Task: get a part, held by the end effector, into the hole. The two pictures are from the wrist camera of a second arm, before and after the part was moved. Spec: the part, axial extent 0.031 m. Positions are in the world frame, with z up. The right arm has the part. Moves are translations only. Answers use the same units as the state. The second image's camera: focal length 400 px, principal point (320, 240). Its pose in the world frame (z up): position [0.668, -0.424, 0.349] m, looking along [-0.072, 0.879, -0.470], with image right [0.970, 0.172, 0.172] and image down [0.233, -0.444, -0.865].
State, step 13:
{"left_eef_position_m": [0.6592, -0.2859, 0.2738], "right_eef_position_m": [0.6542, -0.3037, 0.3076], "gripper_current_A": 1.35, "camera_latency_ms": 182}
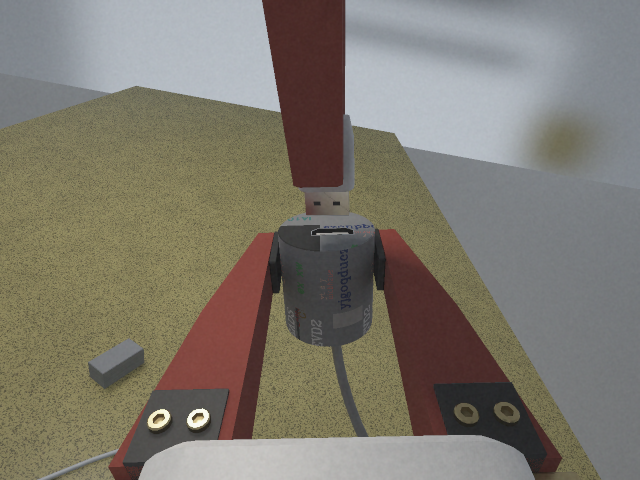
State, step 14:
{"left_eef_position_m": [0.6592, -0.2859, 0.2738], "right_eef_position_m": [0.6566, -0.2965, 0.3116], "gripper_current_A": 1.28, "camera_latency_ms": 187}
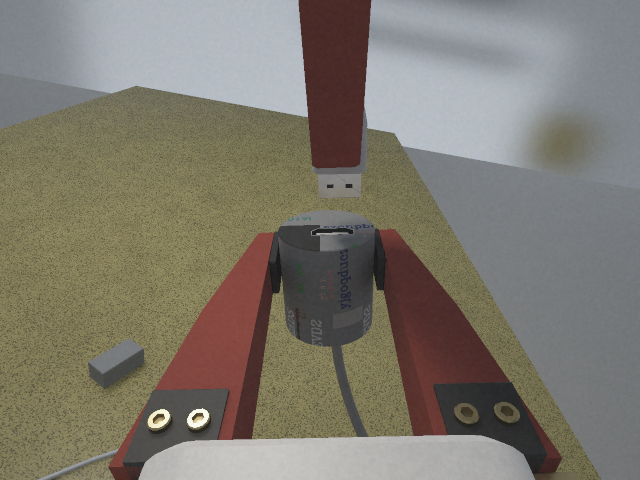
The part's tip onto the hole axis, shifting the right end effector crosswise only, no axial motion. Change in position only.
[-0.0027, -0.0003, -0.0006]
